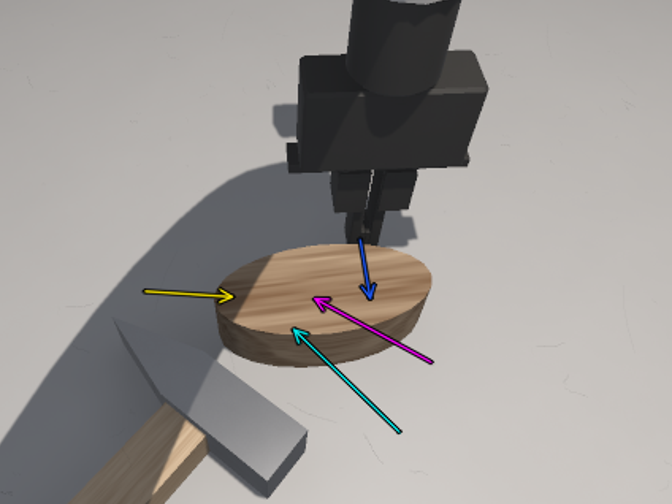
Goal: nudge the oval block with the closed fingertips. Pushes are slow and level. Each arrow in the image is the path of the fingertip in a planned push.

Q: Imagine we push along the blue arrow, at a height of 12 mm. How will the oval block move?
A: It slides, and turns clockwise by about 25° (seen from above).

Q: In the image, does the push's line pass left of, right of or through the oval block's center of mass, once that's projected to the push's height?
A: Right of it

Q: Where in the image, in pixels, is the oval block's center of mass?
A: (321, 305)

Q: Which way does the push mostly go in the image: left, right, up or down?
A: down

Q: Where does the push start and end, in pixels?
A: From (360, 239) to (370, 297)
